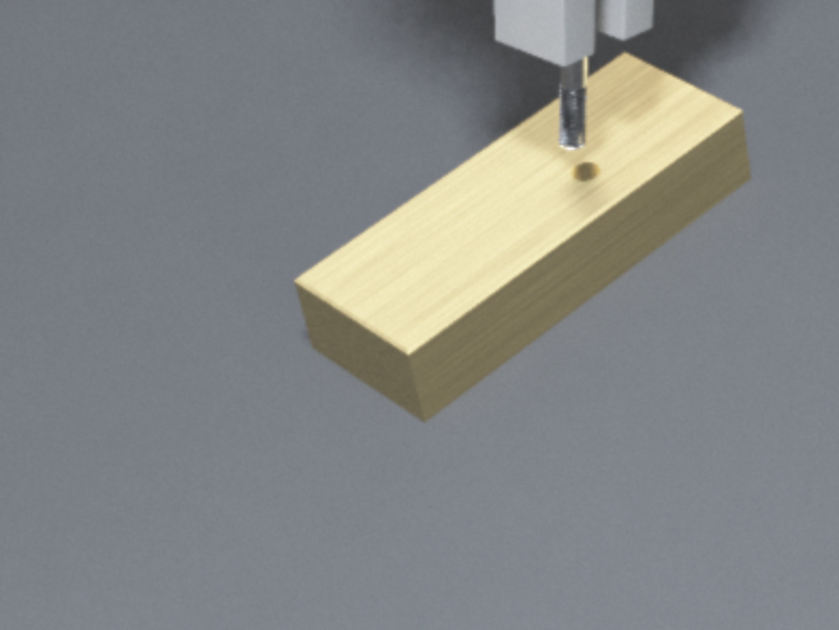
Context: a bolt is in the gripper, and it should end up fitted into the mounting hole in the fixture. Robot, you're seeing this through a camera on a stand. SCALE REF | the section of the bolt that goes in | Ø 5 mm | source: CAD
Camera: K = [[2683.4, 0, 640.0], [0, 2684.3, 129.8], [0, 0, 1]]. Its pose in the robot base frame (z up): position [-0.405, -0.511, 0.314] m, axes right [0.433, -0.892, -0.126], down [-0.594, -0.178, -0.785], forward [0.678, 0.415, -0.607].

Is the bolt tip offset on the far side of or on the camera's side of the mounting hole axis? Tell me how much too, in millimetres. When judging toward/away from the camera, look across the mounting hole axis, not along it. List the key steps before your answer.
Tip at [572, 143], mounting hole at [585, 171]
Gap along the axis ≈ 4.4 mm
Pushed straight in, it lands at [575, 162]
Its miss has a component of 10.6 px away from the camera
Scale that way ≈ 3.41 px/mm
Offset = 10.6 / 3.41 = 3.1 mm
Final answer: Far side, 3.1 mm
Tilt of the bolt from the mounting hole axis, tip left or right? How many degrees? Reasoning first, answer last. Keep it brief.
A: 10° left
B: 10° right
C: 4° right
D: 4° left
Tip at [572, 143]
10 mm back along its center line: [573, 93]
If it were straight, that would be at [564, 99]
The difference has a component of 10.0 px right
At about 5.62 px/mm, that's 10.0 / 5.62 = 1.8 mm
Its rear end leans asin(1.8 / 10) = 10° that way, so its tip points left
Final answer: A
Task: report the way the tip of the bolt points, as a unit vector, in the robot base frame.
[-0.25, 0.05, -0.97]
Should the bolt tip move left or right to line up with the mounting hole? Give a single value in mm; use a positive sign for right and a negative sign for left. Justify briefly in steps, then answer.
Tip at [572, 143], mounting hole at [585, 171]
Gap along the axis ≈ 4.4 mm
Pushed straight in, it lands at [575, 162]
Its miss has a component of 8.5 px left
Scale that way ≈ 5.55 px/mm
Offset = 8.5 / 5.55 = 1.5 mm
Final answer: 1.5
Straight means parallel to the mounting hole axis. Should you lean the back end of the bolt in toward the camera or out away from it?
toward
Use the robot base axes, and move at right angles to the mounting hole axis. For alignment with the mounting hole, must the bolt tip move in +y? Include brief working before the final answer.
Move right ≈ 1.5 mm, along [0.55, -0.84, 0.00]
Move away from the camera ≈ -3.1 mm, along [0.84, 0.55, 0.00]
y: 1.5 × -0.84 + -3.1 × 0.55 = -3.0 mm
Final answer: No
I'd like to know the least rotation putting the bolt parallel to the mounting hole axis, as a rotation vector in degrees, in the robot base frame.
[-3, -14, 0]
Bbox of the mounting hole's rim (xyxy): [571, 162, 600, 181]
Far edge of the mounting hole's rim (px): [584, 162]
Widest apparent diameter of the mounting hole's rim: 30 px
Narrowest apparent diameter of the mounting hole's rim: 18 px
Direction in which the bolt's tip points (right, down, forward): [-0.03, 0.90, 0.44]
